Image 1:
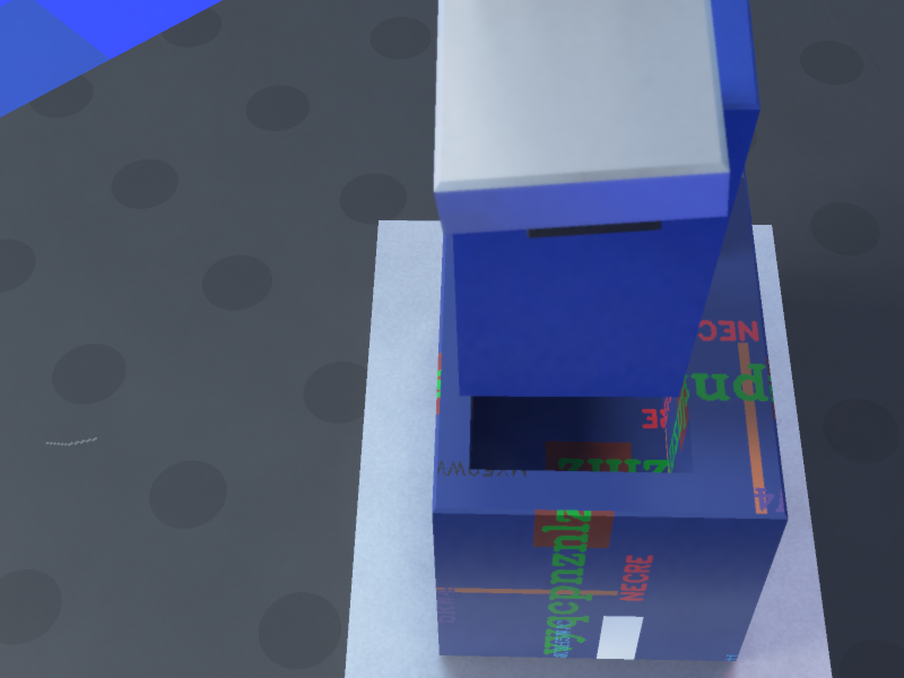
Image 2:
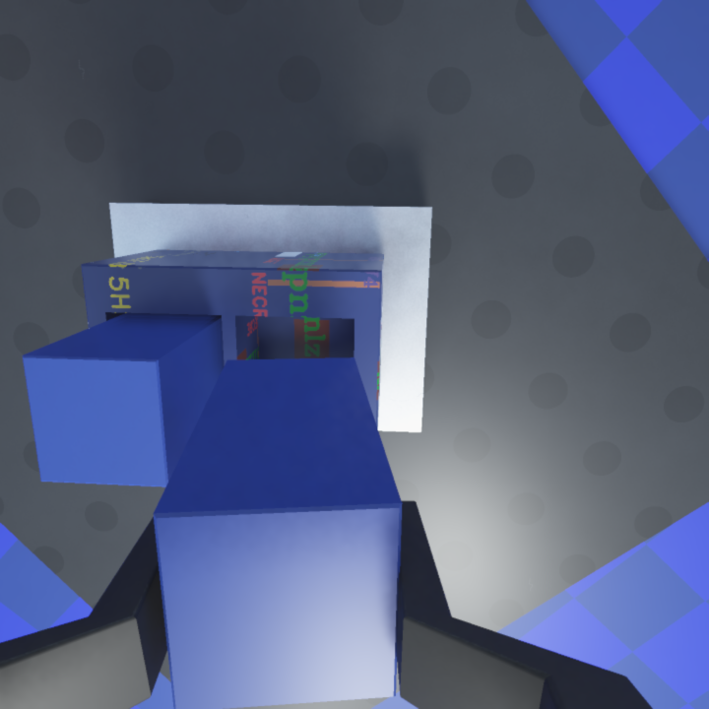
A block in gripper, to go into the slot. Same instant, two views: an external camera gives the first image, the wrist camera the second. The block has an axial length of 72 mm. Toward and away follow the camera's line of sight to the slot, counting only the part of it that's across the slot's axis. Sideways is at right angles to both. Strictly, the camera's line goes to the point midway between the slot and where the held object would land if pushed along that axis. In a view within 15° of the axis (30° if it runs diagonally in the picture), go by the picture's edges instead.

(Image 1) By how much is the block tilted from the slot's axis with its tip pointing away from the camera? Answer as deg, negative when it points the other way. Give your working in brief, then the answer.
Tip at (566, 301)
10 mm back along its center line: (569, 268)
If it were straight, that would be at (570, 260)
The difference has a component of 8.0 px towards the camera
At about 5.35 px/mm, that's 8.0 / 5.35 = 1.5 mm
Its back end leans asin(1.5 / 10) = 9° that way, so its tip points away from the camera
=> 9
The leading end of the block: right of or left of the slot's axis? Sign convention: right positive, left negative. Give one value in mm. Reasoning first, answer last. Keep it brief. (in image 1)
Tip at (566, 301), slot at (578, 378)
Gap along the axis ≈ 26.3 mm
Pushed straight in, it lands at (558, 396)
Its miss has a component of 18.1 px left
Scale that way ≈ 5.99 px/mm
Offset = 18.1 / 5.99 = 3.0 mm
=> -3.0
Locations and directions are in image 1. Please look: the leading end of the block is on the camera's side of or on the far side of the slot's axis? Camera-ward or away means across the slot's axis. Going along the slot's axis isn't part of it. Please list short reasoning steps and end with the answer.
Image 1: tip at (566, 301), slot at (578, 378)
Image 2: tip at (293, 417), slot at (295, 374)
Let g be the gap along the axis, d the offset away from image 1's camera, and s the offset to the right in image 1
s ≈ -3.0 mm
In image 1 it looks 11.4 mm out along the axis: 0.56 g + 0.83 d + 0.01 s = 11.4
In image 2 it looks 4.9 mm across the axis (right is positive): -0.92 d - 0.39 s = 4.9
Solving: g = 26.4 mm, d = -4.1 mm
=> Camera's side
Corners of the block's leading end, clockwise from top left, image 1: (464, 214), (664, 214), (675, 395), (462, 394)
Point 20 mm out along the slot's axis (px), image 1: (585, 307)
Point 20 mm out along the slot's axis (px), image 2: (283, 396)
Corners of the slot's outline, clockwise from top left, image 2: (235, 315), (354, 318), (353, 431), (239, 427)
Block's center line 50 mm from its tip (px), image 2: (287, 525)
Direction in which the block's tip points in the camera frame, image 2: [-0.08, -0.27, 0.96]
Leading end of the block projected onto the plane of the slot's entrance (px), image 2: (307, 385)
